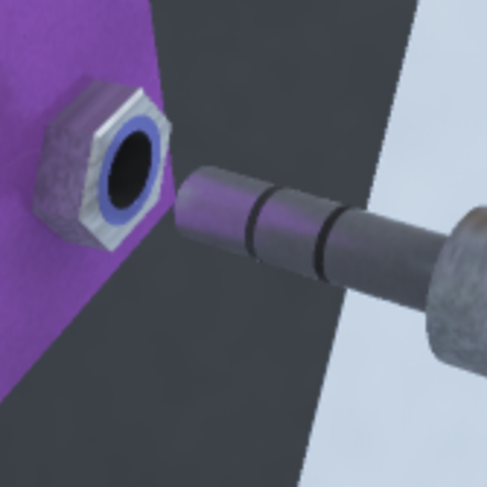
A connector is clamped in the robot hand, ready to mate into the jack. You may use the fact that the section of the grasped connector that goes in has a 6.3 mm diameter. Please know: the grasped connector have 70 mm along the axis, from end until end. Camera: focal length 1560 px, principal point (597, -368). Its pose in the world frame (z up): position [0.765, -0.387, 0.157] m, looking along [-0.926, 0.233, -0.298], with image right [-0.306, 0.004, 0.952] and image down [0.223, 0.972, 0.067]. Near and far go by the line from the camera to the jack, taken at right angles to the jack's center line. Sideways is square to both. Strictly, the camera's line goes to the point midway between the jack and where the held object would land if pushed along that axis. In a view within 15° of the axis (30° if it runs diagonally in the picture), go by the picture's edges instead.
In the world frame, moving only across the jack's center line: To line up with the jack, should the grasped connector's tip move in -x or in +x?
+x
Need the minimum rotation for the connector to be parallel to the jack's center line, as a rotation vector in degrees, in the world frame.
[-2, -10, 0]
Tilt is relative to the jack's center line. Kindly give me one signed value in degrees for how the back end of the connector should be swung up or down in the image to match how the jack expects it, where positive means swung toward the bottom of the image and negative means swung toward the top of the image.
-4.0°
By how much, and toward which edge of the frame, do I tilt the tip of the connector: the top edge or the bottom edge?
4.0° toward the bottom edge
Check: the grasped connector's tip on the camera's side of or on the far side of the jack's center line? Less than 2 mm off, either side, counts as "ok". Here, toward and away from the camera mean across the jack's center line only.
far side
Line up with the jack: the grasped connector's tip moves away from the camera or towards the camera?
towards
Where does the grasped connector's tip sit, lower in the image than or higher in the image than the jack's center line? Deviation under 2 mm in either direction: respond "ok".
ok
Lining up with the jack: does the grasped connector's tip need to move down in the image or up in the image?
up
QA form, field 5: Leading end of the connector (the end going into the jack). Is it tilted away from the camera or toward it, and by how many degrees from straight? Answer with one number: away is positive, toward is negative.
9.3°
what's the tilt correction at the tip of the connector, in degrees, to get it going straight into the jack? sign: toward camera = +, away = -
+9.3°
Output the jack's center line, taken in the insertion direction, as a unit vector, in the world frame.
[0.00, 0.00, -1.00]
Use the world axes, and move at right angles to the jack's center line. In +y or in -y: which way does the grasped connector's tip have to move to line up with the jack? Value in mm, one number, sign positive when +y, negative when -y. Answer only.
-3
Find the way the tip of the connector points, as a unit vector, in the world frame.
[-0.17, 0.04, -0.98]
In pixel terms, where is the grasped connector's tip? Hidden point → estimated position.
(191, 199)
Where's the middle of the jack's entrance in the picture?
(130, 169)
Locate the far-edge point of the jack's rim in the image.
(149, 173)
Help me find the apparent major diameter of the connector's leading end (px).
52 px
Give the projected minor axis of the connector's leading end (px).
30 px
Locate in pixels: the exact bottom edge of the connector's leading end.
(182, 224)
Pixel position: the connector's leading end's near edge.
(176, 195)
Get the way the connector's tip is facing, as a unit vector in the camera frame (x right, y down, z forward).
[-0.88, -0.06, 0.46]
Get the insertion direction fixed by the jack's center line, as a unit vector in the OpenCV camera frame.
[-0.95, -0.07, 0.30]
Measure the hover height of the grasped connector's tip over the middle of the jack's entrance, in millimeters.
5 mm
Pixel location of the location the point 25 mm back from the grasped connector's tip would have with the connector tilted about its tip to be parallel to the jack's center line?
(442, 249)
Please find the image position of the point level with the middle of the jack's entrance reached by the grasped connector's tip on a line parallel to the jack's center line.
(143, 189)
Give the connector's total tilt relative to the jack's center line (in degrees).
10.1°
